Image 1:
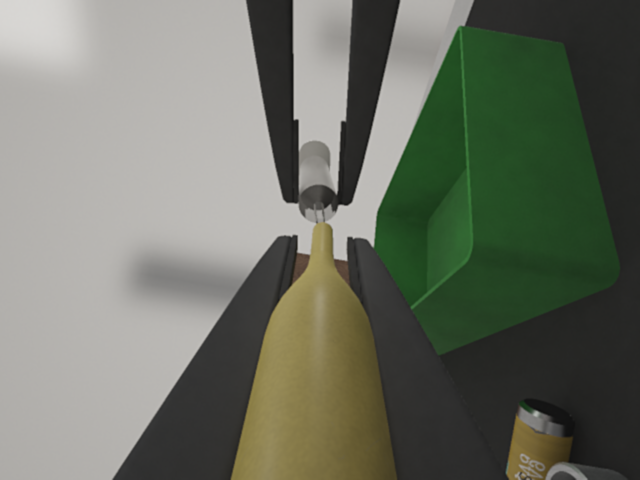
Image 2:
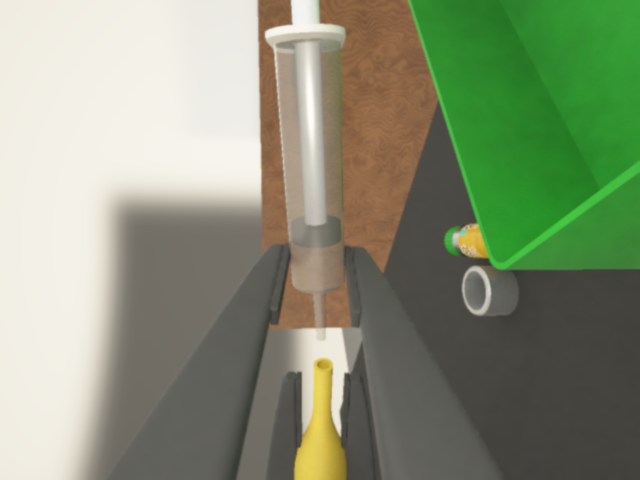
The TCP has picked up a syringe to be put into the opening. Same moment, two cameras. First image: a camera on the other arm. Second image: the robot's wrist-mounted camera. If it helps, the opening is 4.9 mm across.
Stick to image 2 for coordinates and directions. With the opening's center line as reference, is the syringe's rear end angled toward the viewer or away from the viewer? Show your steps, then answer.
If it were straight, the syringe would be seen about 51° from end-on
It's seen about 54° from end-on
Its rear end leans 54 - 51 = 3° away from the viewer, so its tip points toward the viewer
Answer: Away
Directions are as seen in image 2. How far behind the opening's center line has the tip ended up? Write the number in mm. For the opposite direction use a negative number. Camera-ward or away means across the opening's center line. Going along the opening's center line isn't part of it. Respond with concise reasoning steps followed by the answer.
Image 2: tip at (321, 338), opening at (323, 364)
Image 1: tip at (320, 222), opening at (322, 231)
Let g be the gap along the axis, d the offset away from image 2's camera, and s the offset to the right in image 2
s ≈ -1.0 mm
In image 2 it looks 9.3 mm out along the axis: 0.73 g + 0.68 d = 9.3
In image 1 it looks 3.5 mm out along the axis: 0.42 g - 0.91 d + 0.01 s = 3.5
Solving: g = 11.4 mm, d = 1.4 mm
Answer: 1.4
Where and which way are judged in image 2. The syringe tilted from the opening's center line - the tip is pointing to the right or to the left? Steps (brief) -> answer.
Tip at (321, 338)
50 mm back along its center line: (315, 208)
If it were straight, that would be at (324, 210)
The difference has a component of 9.4 px to the left
At about 3.13 px/mm, that's 9.4 / 3.13 = 3.0 mm
Its rear end leans asin(3.0 / 50) = 3° that way, so its tip points to the right
Answer: Right
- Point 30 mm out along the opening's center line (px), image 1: (323, 202)
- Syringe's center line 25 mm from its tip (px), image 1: (318, 203)
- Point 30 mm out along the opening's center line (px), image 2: (325, 297)
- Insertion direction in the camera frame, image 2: [-0.02, 0.91, 0.40]
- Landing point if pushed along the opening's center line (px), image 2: (320, 361)
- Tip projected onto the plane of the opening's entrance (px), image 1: (320, 234)
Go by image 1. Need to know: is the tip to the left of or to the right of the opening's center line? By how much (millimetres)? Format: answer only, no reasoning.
0.9 mm left
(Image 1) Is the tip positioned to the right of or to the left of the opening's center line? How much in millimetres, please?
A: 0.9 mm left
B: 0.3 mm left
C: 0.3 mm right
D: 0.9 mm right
A
